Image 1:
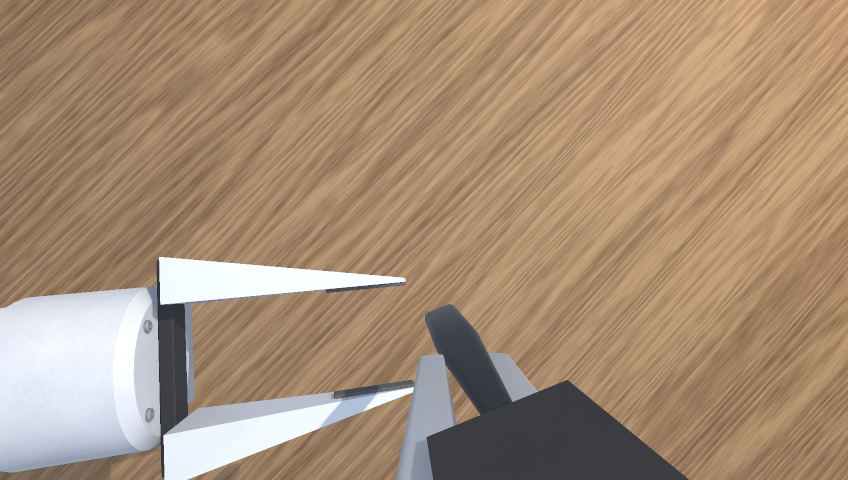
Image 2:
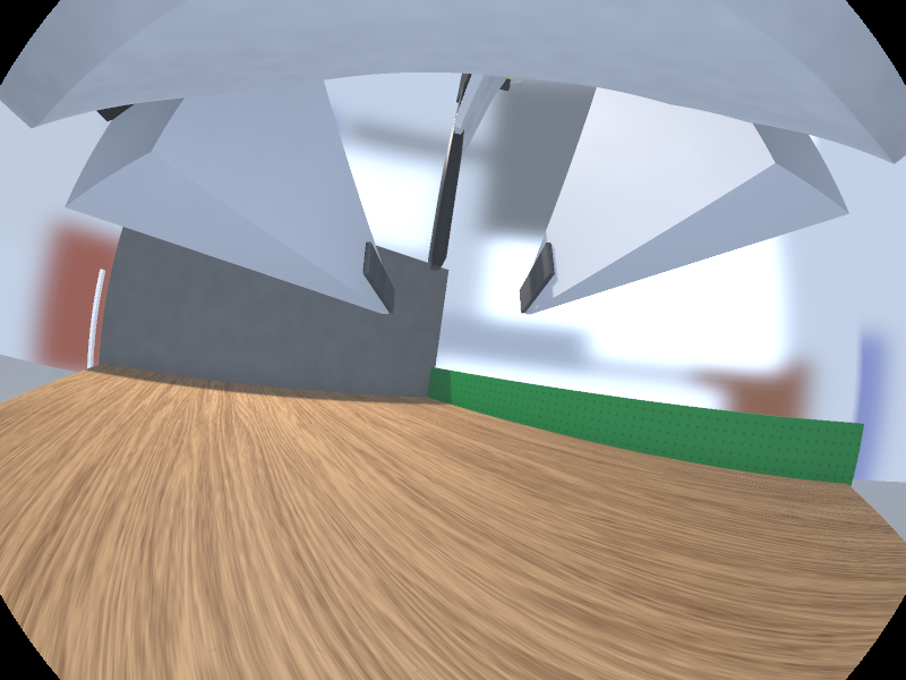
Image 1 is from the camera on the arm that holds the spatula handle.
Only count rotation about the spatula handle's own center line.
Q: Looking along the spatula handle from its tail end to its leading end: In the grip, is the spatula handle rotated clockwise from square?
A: no
